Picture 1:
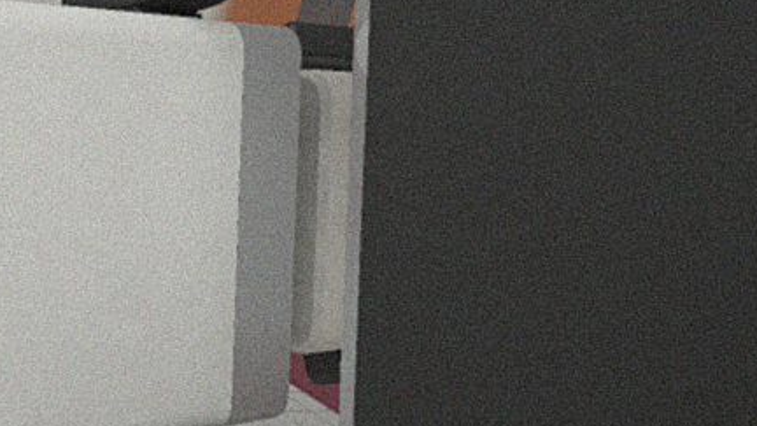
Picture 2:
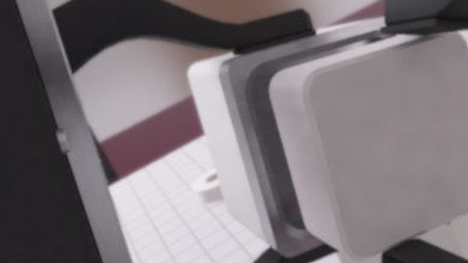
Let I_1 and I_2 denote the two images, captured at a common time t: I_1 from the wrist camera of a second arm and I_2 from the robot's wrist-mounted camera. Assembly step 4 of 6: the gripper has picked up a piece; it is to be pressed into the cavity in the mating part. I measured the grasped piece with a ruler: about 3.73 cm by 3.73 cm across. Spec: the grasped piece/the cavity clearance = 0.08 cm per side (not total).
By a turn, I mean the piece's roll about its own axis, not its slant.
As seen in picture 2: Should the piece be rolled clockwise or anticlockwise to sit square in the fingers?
Clockwise
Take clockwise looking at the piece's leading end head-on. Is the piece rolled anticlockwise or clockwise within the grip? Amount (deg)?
Clockwise, 16 degrees
